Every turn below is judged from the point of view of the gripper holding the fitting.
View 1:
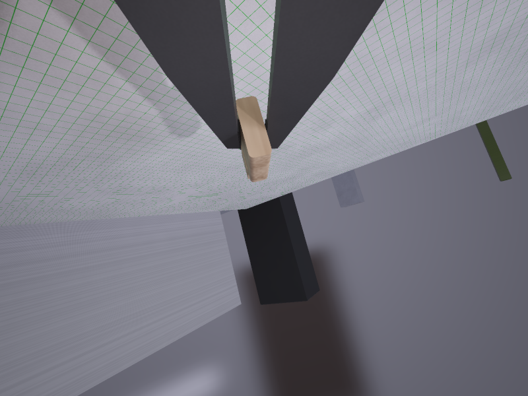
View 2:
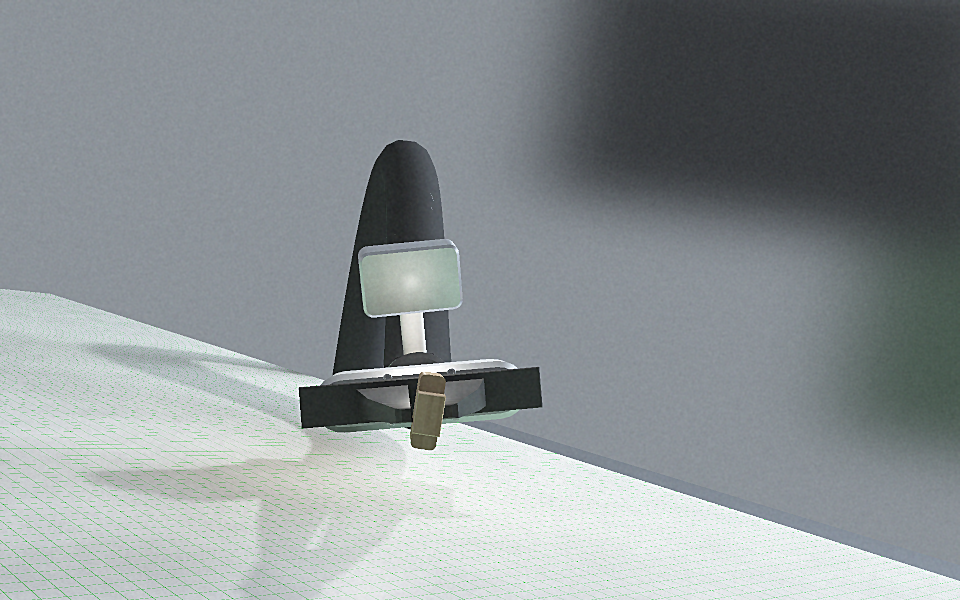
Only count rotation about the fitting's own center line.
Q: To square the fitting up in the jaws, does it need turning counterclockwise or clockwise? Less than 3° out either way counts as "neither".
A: clockwise
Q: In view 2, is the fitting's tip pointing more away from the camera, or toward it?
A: toward
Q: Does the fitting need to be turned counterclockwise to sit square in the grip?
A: no
